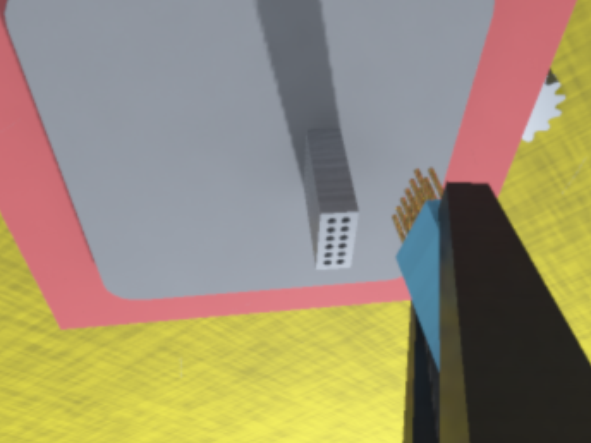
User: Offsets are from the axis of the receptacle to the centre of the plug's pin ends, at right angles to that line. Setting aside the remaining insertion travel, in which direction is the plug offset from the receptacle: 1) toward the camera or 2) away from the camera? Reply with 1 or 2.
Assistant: 1
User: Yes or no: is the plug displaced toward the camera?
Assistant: Yes
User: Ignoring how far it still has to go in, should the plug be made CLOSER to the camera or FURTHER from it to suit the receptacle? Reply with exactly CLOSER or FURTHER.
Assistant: FURTHER
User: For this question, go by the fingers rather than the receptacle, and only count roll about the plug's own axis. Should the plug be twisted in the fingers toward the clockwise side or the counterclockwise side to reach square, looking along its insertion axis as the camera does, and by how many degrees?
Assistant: the counterclockwise side, 7.0 degrees
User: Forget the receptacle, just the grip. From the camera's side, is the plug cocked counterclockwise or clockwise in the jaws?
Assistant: clockwise
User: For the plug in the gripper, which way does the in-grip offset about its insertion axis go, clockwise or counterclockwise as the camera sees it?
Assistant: clockwise
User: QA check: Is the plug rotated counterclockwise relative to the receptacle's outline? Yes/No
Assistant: No
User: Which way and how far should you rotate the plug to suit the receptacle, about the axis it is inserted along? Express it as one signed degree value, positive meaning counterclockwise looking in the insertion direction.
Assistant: +7.4°
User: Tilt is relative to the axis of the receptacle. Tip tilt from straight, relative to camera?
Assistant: 7.7° toward the camera.
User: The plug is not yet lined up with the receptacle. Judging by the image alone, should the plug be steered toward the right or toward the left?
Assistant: Toward the left
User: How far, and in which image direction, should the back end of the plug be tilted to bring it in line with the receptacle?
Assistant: 6.0° to the left
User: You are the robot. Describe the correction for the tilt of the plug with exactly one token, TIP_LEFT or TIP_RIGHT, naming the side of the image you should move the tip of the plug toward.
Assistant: TIP_RIGHT
